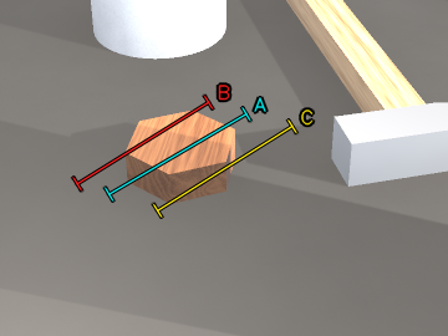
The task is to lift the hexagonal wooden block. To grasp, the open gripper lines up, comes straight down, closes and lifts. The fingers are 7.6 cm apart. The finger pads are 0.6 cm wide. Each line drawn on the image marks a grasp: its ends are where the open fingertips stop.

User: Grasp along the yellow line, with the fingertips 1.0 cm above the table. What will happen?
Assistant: A finger catches its edge, and pushes it aside.
